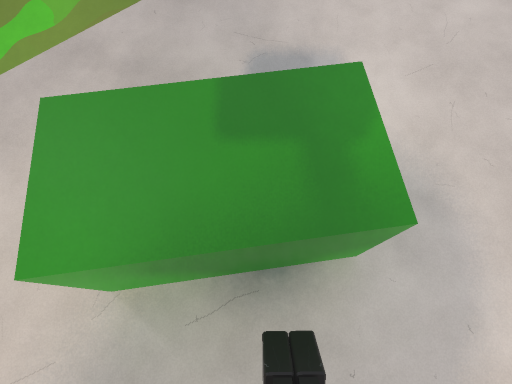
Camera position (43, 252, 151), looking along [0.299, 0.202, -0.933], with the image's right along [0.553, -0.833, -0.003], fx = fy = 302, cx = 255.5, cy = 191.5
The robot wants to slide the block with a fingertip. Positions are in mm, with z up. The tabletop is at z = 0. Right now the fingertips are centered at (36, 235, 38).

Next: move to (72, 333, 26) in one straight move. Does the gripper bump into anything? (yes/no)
yes

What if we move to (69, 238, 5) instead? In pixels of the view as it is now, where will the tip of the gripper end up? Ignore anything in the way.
(312, 274)

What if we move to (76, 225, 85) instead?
(442, 242)

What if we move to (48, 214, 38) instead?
(362, 361)
